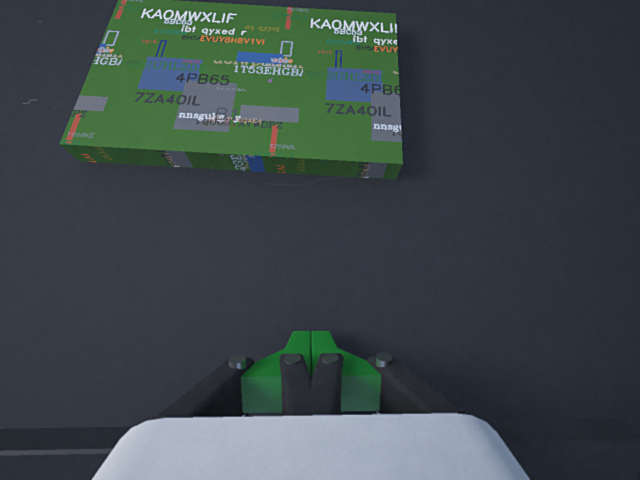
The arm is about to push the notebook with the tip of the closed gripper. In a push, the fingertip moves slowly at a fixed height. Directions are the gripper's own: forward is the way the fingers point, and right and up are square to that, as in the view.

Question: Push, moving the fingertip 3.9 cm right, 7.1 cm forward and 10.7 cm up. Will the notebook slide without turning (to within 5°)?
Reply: No.

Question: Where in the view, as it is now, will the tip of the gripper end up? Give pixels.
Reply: (390, 69)

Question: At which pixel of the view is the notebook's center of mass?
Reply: (248, 82)
